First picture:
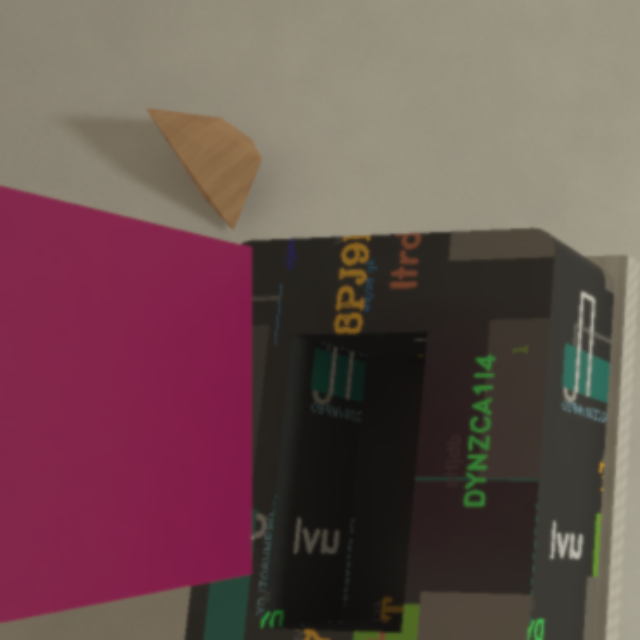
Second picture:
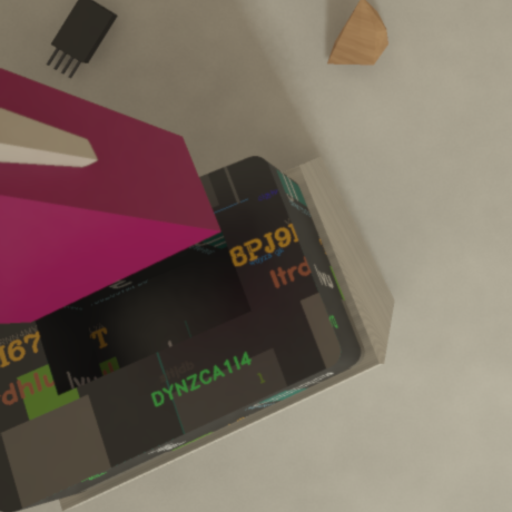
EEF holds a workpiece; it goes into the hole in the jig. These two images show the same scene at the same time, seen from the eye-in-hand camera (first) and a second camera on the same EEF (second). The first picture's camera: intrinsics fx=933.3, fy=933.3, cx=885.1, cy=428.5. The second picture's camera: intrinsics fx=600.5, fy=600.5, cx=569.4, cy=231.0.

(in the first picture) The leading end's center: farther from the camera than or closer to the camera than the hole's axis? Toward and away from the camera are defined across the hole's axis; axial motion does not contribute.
farther

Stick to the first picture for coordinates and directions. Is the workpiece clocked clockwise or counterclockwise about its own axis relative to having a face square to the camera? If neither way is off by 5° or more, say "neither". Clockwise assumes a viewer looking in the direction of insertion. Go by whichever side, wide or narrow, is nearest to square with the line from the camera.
neither

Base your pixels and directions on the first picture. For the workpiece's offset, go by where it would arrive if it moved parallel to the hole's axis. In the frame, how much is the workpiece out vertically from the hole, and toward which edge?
7 mm, toward the top edge

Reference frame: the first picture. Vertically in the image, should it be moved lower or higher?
Lower

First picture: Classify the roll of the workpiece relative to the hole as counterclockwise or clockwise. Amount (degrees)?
0°

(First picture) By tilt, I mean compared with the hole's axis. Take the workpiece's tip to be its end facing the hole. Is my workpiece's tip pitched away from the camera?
Yes.

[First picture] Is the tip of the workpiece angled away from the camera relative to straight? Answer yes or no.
yes

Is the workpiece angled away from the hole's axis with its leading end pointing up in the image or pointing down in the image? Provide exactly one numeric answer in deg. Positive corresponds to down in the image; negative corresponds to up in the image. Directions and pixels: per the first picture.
-7

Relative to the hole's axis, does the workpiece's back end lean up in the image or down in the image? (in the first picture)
down
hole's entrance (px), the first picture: (345,478)
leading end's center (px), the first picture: (177,410)
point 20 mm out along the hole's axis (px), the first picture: (253,468)
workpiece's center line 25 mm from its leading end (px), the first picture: (20,407)
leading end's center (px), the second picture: (108,228)
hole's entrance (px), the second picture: (141,306)
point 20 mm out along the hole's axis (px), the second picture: (89,299)
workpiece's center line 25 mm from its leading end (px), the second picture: (14,215)
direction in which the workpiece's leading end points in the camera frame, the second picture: [0.05, 0.10, 0.99]
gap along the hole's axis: 20 mm
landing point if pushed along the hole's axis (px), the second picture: (157,243)
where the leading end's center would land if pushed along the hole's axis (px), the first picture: (275,427)
